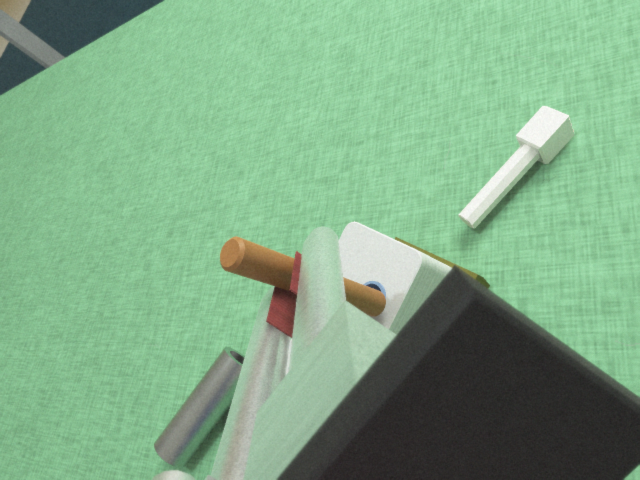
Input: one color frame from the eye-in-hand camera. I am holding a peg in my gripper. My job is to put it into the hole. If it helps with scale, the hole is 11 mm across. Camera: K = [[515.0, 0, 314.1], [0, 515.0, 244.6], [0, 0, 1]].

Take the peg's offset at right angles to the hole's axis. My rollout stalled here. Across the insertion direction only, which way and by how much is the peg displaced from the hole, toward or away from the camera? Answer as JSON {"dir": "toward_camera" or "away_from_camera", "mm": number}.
{"dir": "toward_camera", "mm": 5}
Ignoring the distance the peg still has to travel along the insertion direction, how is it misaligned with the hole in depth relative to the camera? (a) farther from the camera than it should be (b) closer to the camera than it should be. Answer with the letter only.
b
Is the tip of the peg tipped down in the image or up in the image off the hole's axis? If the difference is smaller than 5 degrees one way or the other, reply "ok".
ok
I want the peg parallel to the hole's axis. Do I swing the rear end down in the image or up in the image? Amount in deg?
down, 1 degree
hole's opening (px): (370, 296)
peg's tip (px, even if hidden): (376, 303)
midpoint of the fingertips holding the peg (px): (298, 273)
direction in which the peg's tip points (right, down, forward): [0.64, 0.27, 0.72]
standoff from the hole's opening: 2 mm
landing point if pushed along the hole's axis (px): (378, 304)
